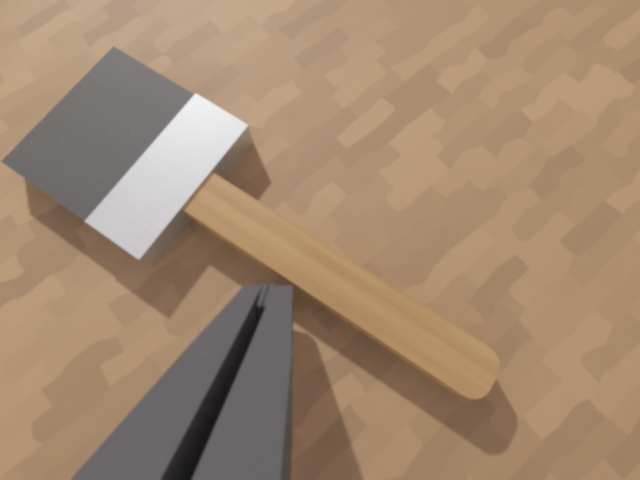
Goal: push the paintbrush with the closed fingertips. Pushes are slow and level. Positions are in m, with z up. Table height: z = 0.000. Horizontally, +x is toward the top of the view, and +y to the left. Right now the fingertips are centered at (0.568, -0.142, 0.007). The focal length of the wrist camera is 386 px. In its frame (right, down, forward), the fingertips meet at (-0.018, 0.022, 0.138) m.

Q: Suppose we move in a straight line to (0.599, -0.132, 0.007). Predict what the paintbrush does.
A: It slides, and turns counterclockwise by about 15° (seen from above).
